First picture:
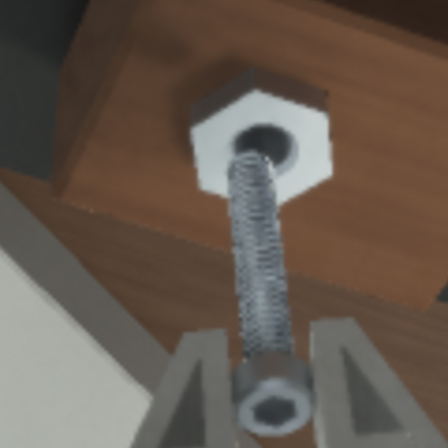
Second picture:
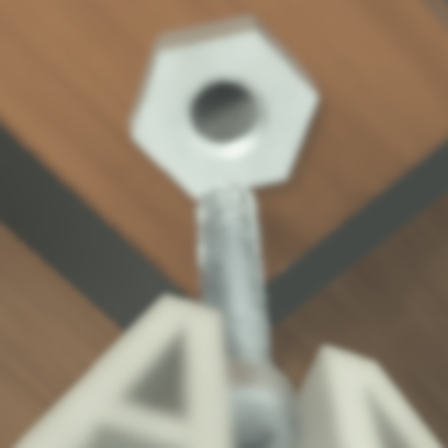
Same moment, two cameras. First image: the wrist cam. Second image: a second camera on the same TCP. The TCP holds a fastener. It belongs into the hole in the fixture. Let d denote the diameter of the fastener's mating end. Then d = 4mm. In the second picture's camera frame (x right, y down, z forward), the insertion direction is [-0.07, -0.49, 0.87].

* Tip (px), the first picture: [249, 167]
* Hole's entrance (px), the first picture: [262, 152]
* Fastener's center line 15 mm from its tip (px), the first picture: [262, 290]
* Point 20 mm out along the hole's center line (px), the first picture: [268, 311]
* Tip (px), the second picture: [226, 204]
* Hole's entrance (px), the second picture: [224, 117]
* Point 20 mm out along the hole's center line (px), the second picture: [248, 252]
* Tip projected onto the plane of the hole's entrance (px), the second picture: [219, 164]
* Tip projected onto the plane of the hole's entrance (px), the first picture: [248, 120]

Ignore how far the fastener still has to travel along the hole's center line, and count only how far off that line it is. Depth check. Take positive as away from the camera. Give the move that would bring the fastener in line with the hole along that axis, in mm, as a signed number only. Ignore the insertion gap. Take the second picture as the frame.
-3.7

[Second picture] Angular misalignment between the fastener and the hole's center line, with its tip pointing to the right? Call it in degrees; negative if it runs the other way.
2
